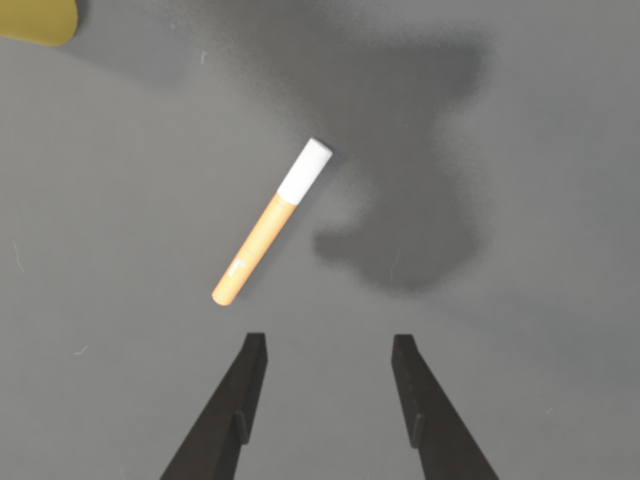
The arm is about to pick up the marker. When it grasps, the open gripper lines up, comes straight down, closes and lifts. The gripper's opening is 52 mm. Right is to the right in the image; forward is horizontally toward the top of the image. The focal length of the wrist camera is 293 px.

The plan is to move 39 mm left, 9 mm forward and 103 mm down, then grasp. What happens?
It's held firmly, and lifts cleanly.
